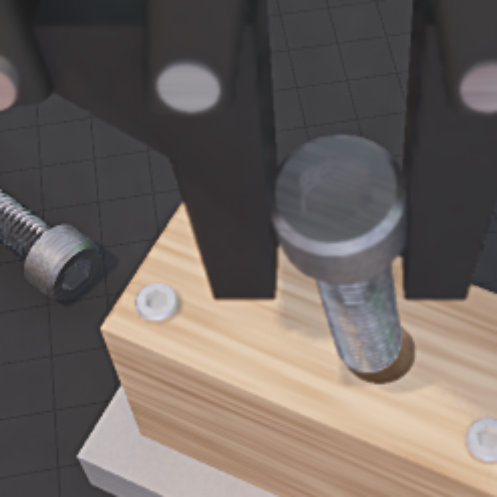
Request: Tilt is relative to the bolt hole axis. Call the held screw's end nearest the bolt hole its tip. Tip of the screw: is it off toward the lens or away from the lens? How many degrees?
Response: Away from the lens, 6°
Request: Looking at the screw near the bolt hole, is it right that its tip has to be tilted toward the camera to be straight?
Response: Yes
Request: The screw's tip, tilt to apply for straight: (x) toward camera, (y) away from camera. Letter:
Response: x
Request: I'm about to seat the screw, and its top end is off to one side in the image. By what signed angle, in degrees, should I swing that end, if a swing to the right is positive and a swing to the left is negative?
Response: 6°
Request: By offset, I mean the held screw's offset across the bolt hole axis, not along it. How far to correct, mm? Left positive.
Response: -1.3 mm
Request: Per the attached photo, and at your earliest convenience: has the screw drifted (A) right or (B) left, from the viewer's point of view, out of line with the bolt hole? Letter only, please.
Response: B
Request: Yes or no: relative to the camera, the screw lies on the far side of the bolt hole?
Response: No
